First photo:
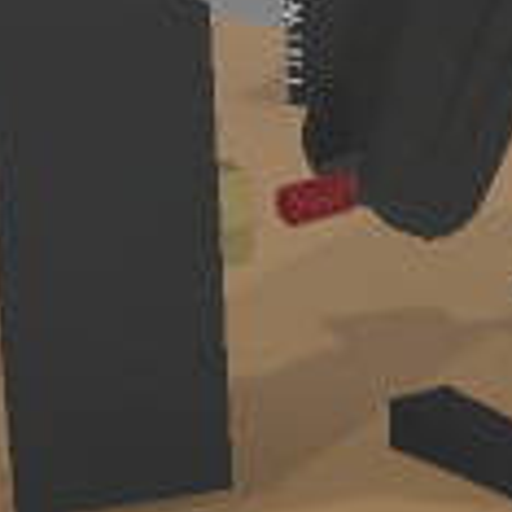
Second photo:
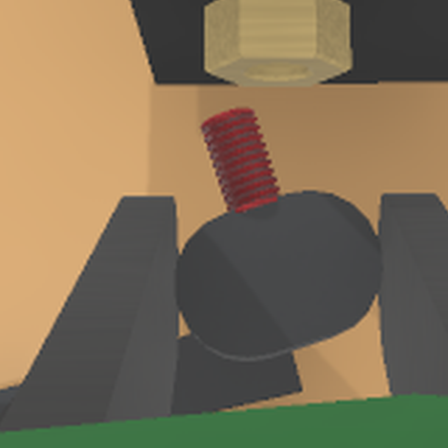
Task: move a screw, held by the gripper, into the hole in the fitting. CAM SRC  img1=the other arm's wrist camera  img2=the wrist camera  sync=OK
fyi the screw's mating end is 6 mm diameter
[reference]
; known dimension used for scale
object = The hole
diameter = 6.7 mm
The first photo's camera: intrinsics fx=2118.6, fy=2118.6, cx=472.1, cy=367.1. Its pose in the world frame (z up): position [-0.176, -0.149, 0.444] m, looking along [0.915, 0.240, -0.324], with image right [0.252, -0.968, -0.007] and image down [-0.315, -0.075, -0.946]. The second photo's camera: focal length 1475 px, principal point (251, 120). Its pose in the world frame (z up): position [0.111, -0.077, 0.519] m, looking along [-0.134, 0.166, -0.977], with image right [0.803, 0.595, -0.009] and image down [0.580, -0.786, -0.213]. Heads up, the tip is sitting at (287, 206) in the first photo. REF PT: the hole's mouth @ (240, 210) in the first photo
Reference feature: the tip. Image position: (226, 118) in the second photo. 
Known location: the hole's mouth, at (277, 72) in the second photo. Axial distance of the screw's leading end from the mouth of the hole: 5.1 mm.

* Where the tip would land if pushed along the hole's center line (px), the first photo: (251, 210)
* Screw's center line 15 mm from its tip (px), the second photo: (272, 256)
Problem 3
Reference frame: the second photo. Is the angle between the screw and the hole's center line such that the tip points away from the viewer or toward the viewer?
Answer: Away
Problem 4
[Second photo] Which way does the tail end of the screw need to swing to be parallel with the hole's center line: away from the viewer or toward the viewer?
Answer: Away
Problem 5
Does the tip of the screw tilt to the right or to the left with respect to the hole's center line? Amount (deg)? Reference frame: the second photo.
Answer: 17° left
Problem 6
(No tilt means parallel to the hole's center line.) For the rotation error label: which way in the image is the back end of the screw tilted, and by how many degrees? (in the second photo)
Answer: Right, 17°
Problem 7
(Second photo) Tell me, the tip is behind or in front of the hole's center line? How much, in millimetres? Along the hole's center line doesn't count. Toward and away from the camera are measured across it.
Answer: 1 mm in front
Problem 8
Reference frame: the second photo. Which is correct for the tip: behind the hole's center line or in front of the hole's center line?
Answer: In front
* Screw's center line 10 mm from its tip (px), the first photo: (346, 190)
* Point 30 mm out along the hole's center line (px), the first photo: (442, 189)
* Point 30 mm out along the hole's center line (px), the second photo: (281, 364)
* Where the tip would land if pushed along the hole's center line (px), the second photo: (226, 69)
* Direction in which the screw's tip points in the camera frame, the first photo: [-0.77, 0.27, -0.58]
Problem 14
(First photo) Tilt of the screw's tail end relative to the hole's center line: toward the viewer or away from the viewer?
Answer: Away
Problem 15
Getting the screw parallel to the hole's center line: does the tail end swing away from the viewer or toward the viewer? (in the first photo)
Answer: Toward
